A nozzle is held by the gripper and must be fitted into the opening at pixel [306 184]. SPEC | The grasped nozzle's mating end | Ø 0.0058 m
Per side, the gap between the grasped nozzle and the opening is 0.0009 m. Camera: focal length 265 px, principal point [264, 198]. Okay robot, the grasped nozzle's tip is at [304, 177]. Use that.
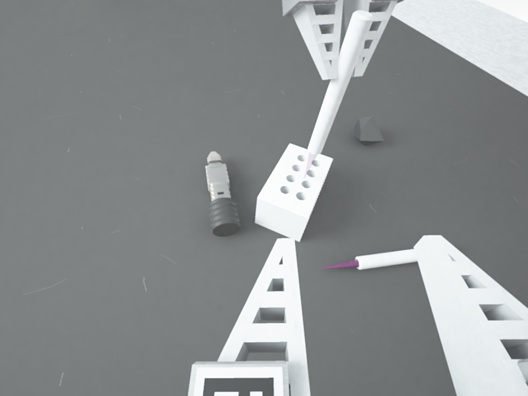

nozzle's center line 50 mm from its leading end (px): [326, 118]
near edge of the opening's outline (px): [305, 188]
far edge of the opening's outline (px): [307, 180]
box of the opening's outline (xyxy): [301, 180, 311, 188]
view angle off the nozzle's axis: 45 deg
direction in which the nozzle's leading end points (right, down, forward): [-0.12, 0.61, 0.78]
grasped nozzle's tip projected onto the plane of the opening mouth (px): [304, 179]
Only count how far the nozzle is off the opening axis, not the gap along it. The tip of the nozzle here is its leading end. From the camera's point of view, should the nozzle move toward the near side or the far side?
Toward the near side.
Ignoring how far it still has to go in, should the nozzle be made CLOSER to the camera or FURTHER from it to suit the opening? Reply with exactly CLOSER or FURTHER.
CLOSER
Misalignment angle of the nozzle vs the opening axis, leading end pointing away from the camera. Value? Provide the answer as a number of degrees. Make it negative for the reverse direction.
-1
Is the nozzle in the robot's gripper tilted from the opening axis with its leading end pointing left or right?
left
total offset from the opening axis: 4.9 mm
